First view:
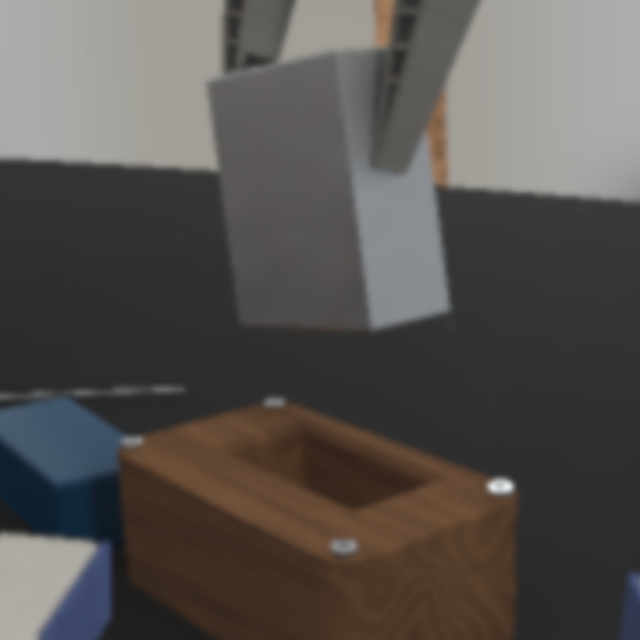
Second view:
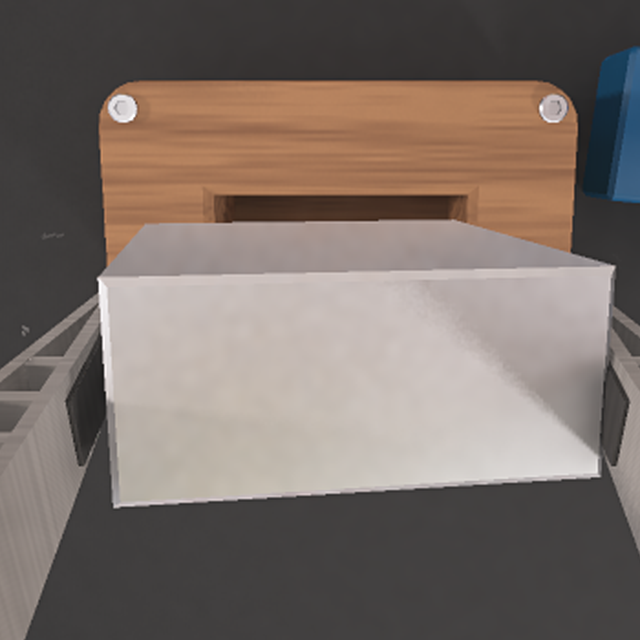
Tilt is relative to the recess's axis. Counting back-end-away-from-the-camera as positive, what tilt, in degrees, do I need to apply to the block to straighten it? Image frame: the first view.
-7 degrees

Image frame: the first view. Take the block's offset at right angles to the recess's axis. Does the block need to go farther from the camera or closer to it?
Farther from the camera, by 3.7 mm.

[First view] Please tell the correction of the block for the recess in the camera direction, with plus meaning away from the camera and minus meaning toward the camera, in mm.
+3.7 mm

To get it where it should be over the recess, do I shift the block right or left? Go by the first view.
left

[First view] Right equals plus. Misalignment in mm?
4.8 mm

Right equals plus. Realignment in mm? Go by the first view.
-4.8 mm

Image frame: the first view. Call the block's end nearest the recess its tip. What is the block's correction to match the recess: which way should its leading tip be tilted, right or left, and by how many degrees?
Left, 5 degrees
